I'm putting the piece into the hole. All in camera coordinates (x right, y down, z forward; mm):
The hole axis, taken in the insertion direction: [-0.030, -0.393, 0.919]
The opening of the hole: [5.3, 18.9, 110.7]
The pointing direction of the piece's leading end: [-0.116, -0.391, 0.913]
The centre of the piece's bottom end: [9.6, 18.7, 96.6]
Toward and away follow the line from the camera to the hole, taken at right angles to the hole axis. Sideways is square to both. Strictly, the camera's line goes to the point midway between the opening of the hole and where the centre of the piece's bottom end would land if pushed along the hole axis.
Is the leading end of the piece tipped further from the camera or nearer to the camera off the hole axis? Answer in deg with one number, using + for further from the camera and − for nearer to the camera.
-1
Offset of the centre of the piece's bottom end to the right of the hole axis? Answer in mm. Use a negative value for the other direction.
4.9
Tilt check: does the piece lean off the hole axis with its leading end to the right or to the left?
Left
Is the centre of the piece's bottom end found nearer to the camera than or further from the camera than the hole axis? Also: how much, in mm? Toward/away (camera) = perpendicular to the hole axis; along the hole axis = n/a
5.0 mm nearer
